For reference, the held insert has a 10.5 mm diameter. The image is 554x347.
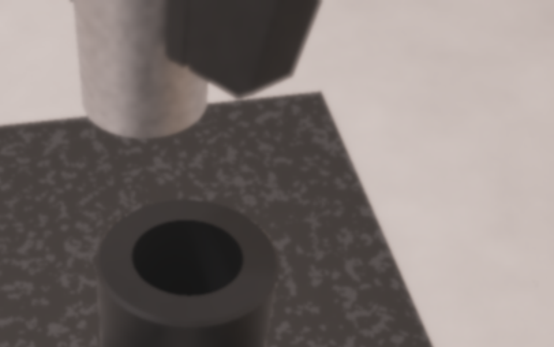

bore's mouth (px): (187,256)
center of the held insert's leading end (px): (144,97)
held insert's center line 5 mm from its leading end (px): (143,41)
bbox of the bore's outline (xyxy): [132, 219, 243, 295]
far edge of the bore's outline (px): (187,219)
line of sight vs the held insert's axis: 55 degrees
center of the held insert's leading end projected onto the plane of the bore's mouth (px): (144,237)
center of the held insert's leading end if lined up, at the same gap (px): (195,117)
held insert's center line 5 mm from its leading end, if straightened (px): (144,40)

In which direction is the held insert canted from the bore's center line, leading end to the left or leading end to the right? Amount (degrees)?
1 degree right

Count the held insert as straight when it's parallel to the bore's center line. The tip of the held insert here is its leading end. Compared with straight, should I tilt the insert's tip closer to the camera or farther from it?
Closer to the camera.

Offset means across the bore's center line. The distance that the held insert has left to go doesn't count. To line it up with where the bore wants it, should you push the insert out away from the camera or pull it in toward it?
Pull in

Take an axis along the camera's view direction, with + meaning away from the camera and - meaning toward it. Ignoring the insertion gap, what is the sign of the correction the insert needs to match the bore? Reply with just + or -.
-
